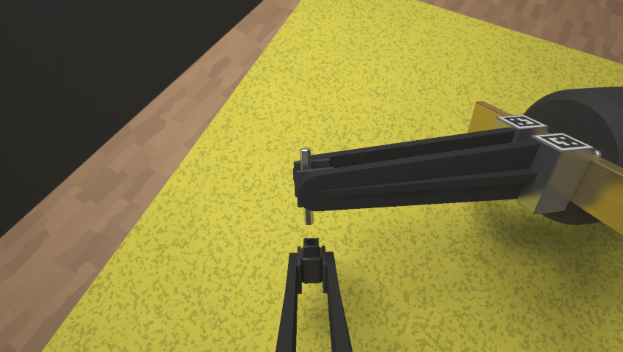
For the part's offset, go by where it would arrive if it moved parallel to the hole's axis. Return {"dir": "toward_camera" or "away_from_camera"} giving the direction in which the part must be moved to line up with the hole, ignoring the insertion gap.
{"dir": "away_from_camera"}
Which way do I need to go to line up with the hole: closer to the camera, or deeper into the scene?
Deeper into the scene.
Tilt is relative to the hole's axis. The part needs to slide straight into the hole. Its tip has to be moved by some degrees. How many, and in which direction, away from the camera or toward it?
5.0 degrees, away from the camera.
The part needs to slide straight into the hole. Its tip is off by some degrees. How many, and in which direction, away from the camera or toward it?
5.0 degrees, toward the camera.
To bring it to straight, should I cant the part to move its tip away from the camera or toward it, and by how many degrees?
Tip away from the camera, 5.0°
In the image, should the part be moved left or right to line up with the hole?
Right
